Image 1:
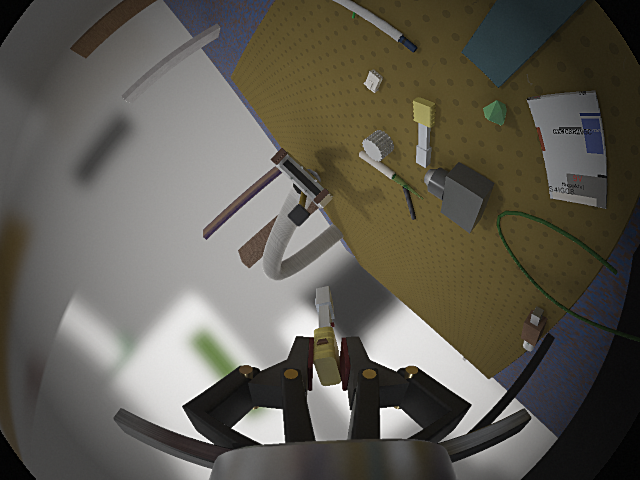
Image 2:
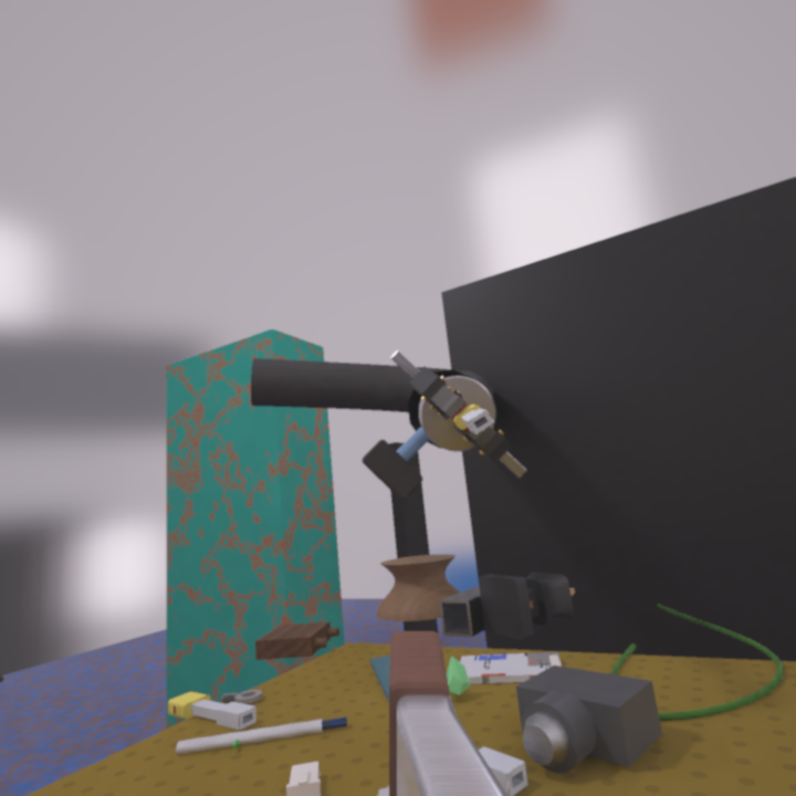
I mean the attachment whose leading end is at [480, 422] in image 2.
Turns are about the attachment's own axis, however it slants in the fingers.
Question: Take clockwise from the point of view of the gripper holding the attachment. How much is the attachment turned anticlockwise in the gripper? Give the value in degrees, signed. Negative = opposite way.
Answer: 14.6
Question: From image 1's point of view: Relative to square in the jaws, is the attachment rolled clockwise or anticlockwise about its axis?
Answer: Anticlockwise
